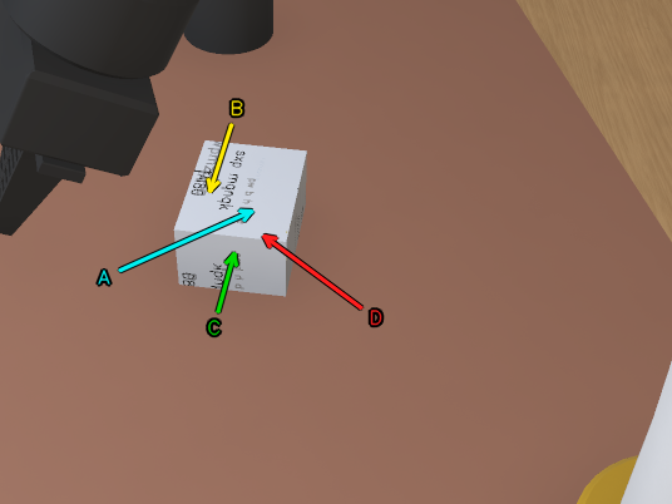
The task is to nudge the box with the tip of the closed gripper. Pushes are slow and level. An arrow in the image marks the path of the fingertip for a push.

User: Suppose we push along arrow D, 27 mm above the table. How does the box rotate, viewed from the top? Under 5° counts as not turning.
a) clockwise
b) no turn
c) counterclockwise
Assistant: a
